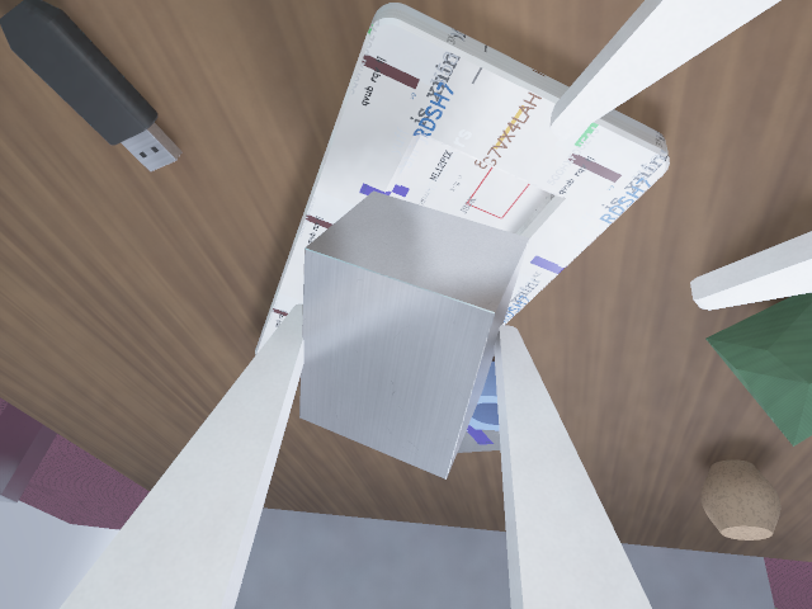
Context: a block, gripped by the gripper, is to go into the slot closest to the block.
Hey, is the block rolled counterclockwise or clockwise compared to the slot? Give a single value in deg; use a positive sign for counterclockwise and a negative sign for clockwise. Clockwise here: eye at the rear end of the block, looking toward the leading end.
19
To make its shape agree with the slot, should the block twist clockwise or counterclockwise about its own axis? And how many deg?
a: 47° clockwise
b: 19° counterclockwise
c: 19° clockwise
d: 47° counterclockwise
c
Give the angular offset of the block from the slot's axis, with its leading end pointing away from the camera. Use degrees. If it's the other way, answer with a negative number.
18
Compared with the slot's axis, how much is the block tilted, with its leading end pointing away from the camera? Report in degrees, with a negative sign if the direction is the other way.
18
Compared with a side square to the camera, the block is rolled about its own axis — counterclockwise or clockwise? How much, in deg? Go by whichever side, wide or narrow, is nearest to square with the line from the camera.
18° counterclockwise
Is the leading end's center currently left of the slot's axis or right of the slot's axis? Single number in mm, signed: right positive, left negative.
-2
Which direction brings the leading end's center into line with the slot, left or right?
right
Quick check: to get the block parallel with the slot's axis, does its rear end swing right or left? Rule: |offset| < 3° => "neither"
right
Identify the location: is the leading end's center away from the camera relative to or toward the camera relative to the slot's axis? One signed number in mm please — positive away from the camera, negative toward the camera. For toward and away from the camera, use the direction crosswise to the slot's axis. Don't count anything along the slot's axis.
-4
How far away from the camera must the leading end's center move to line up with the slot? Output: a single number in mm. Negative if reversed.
4
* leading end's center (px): (431, 297)
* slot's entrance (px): (448, 230)
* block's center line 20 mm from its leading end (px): (403, 340)
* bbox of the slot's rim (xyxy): [359, 139, 555, 297]
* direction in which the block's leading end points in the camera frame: [0.37, -0.51, 0.78]
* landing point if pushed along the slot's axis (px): (444, 220)
